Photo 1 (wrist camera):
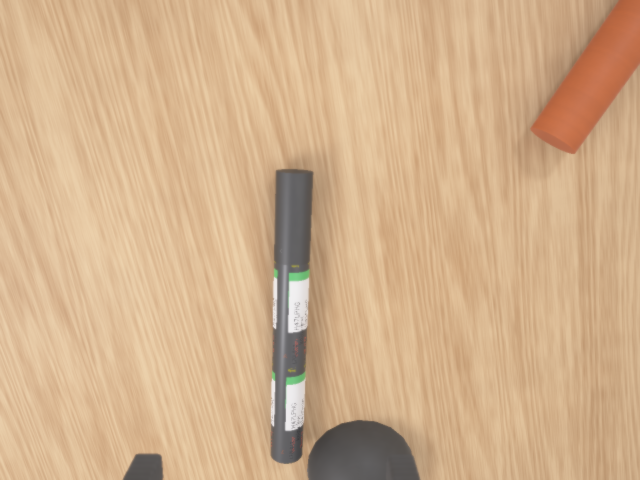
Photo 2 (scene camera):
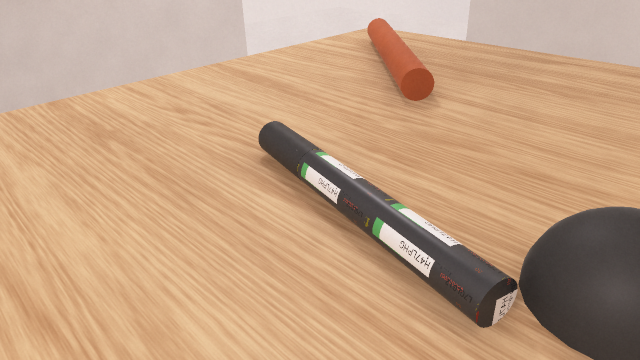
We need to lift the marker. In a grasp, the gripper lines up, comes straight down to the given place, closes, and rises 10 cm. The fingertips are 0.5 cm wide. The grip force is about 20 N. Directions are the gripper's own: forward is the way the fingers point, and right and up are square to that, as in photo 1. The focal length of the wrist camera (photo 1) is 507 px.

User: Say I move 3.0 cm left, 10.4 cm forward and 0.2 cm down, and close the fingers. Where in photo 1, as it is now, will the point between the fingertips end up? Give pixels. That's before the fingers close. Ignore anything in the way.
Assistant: (229, 321)

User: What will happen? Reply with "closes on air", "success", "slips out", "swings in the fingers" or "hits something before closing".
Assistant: hits something before closing
